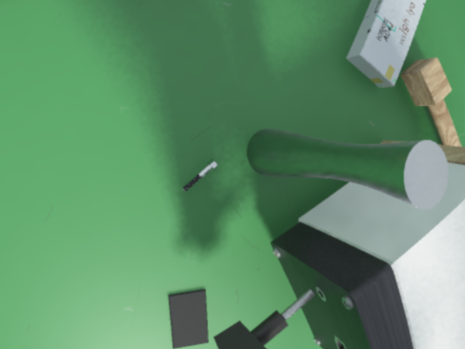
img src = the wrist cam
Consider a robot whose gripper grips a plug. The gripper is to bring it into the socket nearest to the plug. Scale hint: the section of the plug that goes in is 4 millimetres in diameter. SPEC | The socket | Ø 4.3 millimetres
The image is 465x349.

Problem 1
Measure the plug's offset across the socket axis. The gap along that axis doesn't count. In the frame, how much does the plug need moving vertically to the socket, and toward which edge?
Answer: 3 mm, toward the bottom edge
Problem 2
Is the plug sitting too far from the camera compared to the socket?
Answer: Yes
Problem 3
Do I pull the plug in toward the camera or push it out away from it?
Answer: Pull it in toward the camera, 4 mm.
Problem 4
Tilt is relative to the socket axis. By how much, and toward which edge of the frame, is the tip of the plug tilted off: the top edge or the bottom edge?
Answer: 6° toward the top edge
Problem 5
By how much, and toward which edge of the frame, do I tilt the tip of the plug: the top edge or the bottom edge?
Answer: 6° toward the bottom edge
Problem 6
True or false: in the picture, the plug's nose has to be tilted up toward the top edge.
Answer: False
